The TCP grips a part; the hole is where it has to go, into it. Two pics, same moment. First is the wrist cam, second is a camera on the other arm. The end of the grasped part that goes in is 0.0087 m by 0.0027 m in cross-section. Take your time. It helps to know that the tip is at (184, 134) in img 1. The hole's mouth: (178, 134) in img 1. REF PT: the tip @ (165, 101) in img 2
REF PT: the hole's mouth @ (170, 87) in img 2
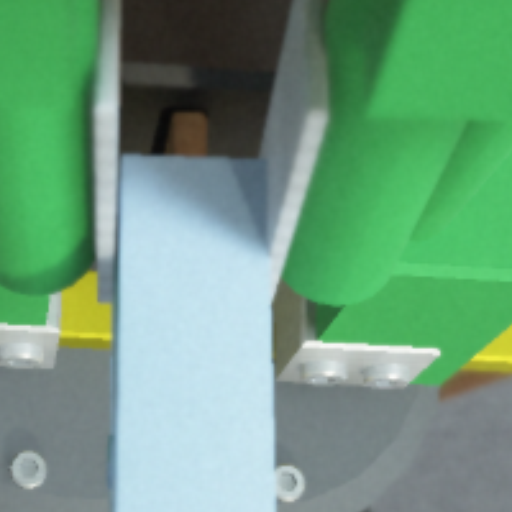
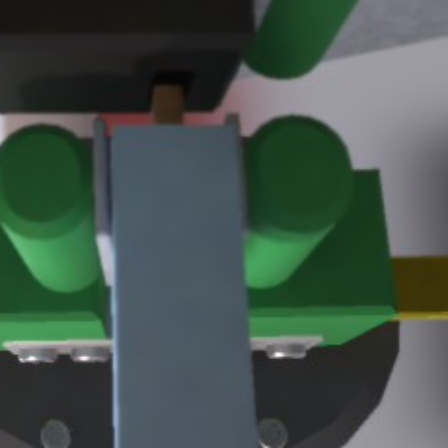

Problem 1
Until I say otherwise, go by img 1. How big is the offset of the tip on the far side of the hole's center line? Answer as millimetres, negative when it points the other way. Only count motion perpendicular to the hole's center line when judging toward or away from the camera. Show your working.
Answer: Img 1: tip at (184, 134), hole at (178, 134)
Img 2: tip at (165, 101), hole at (170, 87)
Let g be the gap along the axis, d the offset away from img 1's camera, and s the offset to the right in img 1
s ≈ 0.5 mm
In img 1 it looks 0.0 mm out along the axis: 0.89 g + 0.45 d = 0.0
In img 2 it looks 1.3 mm out along the axis: 0.95 g - 0.33 d = 1.3
Solving: g = 0.8 mm, d = -1.6 mm
Answer: -1.6
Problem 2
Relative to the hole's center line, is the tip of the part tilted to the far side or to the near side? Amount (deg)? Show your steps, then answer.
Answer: If it were straight, the part would be seen about 63° from end-on
It's seen about 66° from end-on
Its rear end leans 66 - 63 = 3° to the far side, so its tip points to the near side
Answer: near side, 3°
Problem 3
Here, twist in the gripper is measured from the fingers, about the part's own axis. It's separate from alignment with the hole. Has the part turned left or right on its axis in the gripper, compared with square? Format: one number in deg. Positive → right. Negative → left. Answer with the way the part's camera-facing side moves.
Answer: 2
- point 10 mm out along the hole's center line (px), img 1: (177, 246)
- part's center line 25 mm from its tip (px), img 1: (185, 438)
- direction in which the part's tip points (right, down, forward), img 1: [0.02, -0.94, 0.33]
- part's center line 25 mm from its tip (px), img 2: (176, 366)
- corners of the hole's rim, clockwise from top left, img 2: (155, 70), (197, 69), (184, 103), (145, 103)
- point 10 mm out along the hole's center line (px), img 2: (175, 189)
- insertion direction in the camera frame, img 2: [0.00, -0.92, 0.38]
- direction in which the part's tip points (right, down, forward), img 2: [0.01, -0.90, 0.43]
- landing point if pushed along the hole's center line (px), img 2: (165, 93)
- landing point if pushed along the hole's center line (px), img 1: (184, 124)
